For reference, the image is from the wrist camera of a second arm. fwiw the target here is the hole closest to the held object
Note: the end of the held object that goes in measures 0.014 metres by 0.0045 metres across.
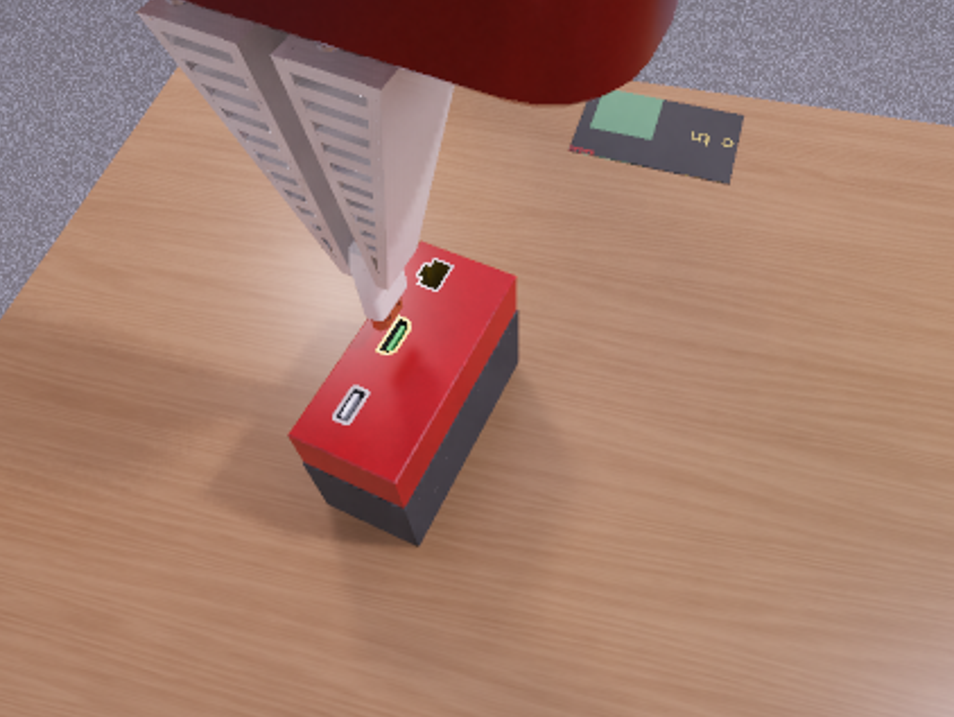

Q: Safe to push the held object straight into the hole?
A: Yes. It's lined up and straight, so push it straight in.

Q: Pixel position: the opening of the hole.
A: (395, 336)

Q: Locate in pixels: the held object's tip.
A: (390, 315)

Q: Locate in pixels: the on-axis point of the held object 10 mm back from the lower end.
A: (385, 298)

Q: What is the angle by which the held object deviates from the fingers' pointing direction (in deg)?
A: 0

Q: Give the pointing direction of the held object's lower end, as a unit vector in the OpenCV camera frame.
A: [0.01, 0.51, 0.86]

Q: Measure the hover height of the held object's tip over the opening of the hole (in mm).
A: 13

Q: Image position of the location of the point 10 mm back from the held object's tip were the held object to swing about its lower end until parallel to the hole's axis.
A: (385, 297)

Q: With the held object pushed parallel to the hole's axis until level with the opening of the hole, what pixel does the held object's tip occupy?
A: (395, 336)
